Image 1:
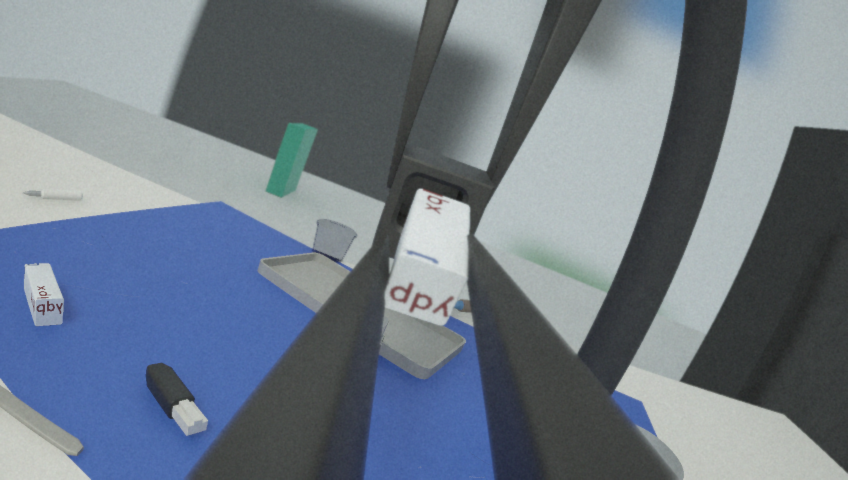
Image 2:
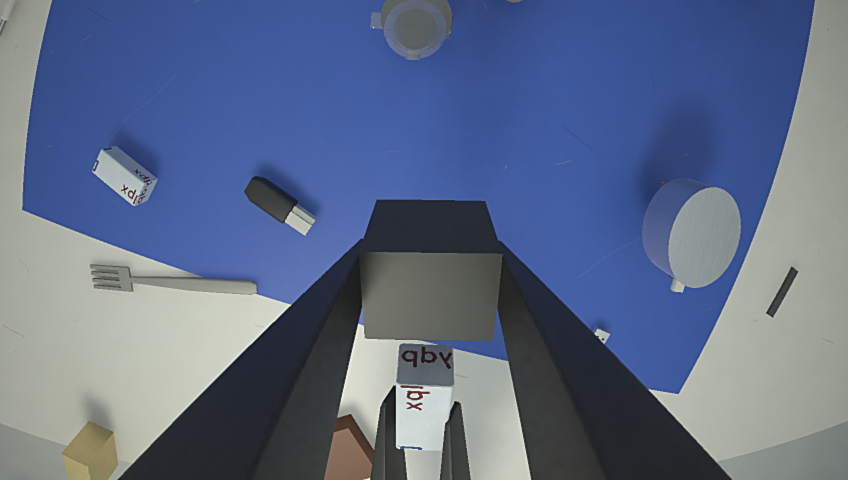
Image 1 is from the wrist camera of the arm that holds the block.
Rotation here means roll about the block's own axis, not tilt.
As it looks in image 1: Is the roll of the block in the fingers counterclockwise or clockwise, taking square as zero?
clockwise
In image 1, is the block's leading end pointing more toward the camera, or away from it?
away
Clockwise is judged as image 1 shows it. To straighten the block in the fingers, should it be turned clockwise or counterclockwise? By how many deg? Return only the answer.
19° counterclockwise
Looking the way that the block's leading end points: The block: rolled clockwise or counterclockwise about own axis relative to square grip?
clockwise
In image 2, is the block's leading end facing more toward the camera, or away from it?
toward
